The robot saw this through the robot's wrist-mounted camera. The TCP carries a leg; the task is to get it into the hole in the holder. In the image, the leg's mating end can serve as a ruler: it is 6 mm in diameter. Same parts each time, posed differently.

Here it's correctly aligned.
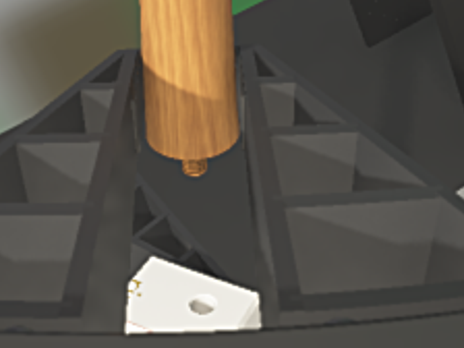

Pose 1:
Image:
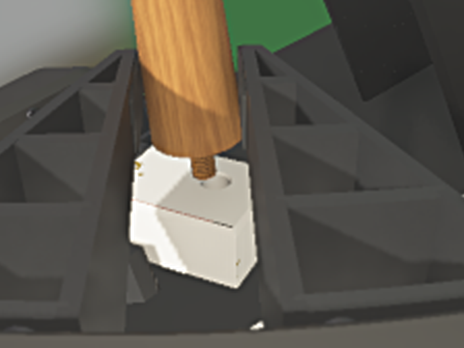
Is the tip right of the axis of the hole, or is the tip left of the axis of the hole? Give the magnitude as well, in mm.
Left, 2.5 mm

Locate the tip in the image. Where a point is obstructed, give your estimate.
(204,174)

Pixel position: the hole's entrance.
(215,180)

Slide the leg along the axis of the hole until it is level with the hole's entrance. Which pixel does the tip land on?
(205,184)

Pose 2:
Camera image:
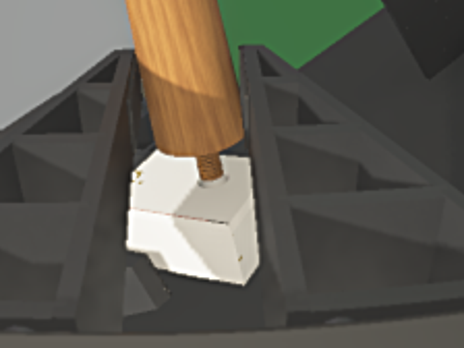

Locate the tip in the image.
(211,175)

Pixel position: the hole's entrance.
(213,179)

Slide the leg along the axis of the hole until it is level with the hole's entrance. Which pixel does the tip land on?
(213,182)

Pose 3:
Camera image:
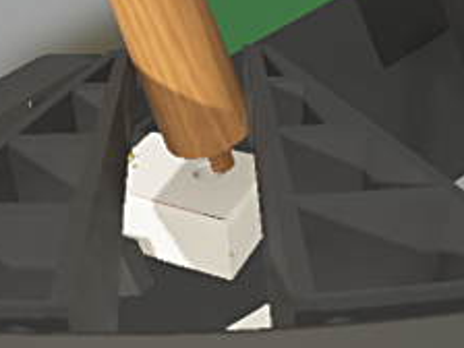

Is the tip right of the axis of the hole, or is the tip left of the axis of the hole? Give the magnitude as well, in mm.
Right, 3.8 mm

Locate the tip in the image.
(224,166)

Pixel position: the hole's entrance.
(208,171)

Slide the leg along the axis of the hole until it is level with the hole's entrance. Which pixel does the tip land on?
(224,168)

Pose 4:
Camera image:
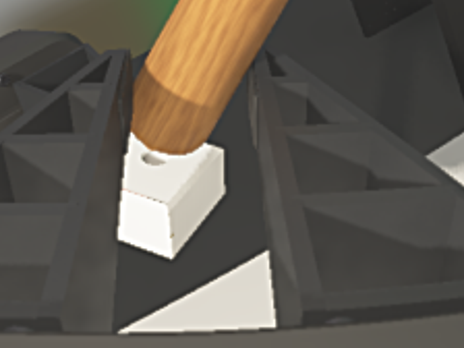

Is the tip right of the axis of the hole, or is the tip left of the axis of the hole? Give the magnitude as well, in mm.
Left, 0.6 mm

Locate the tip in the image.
(152,142)

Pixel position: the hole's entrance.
(156,156)

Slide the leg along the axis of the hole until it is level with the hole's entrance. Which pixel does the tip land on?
(154,164)

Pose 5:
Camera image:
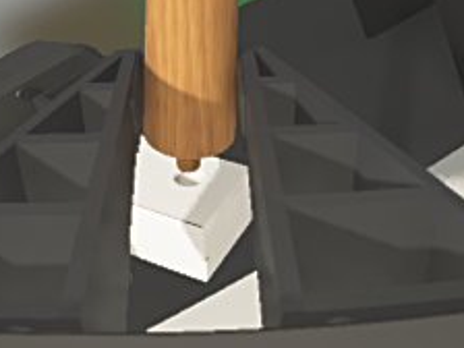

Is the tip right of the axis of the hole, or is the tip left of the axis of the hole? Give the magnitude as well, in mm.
Right, 0.1 mm

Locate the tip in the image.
(188,166)

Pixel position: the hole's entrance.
(188,177)

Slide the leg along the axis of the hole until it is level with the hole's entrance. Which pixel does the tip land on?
(189,188)
